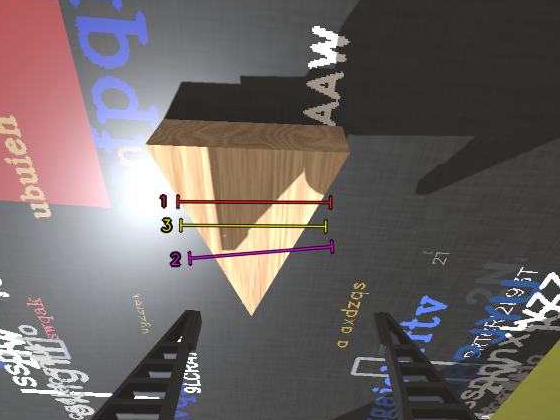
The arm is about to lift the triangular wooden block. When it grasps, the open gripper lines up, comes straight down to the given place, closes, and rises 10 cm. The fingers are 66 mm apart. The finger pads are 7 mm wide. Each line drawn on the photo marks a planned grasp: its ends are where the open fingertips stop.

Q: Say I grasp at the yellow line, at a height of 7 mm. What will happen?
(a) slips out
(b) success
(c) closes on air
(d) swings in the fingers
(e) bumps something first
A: b
